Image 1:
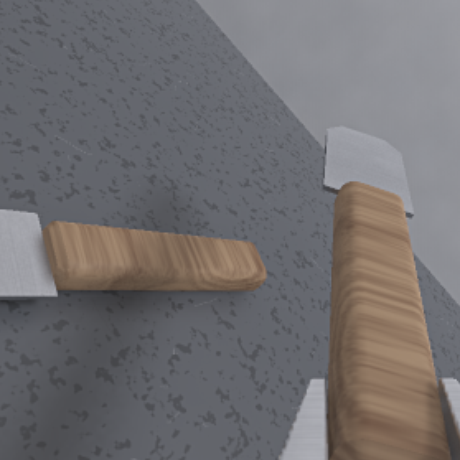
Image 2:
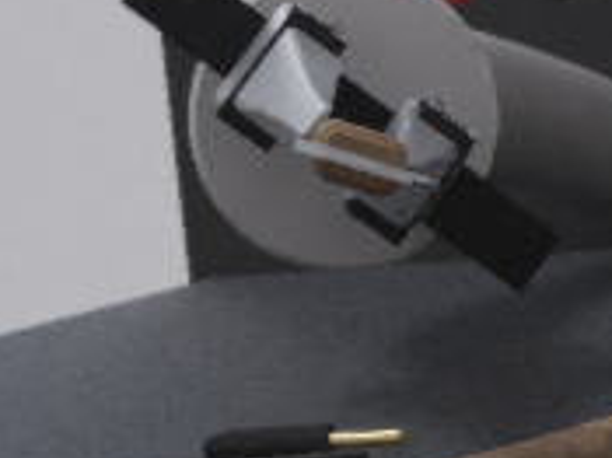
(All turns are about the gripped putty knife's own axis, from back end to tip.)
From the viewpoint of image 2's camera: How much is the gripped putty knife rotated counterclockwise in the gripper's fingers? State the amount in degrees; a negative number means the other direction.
18.9

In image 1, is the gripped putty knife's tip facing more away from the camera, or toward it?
Away

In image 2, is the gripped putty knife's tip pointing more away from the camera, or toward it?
Toward

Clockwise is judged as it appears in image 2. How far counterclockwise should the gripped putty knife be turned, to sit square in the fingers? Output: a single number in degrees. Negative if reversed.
-18.9

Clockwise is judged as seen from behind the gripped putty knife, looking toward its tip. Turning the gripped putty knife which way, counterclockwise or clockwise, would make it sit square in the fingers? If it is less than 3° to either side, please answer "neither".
Counterclockwise

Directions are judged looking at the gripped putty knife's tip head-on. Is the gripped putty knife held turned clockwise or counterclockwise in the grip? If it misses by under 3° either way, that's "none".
Counterclockwise
